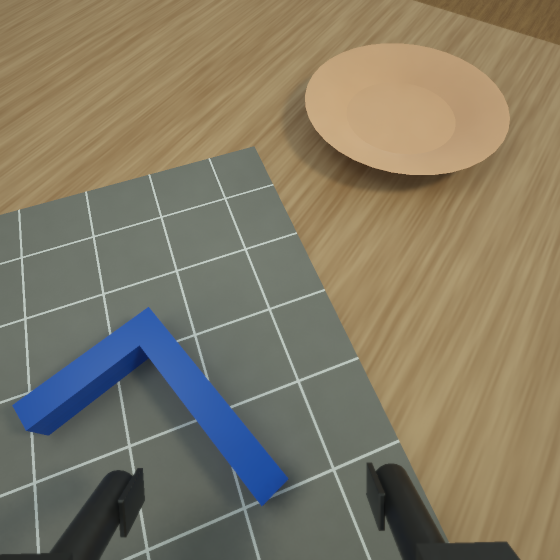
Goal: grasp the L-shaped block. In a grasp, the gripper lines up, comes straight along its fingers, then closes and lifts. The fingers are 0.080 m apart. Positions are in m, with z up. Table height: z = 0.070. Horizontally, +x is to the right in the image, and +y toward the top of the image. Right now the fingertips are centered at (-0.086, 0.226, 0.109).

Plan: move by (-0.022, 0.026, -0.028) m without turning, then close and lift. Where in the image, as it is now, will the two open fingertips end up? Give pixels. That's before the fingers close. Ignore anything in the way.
(125, 420) and (300, 416)

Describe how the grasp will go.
It's held firmly, and lifts cleanly.

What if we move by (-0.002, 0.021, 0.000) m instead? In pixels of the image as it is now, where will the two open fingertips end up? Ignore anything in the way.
(147, 422) and (353, 417)
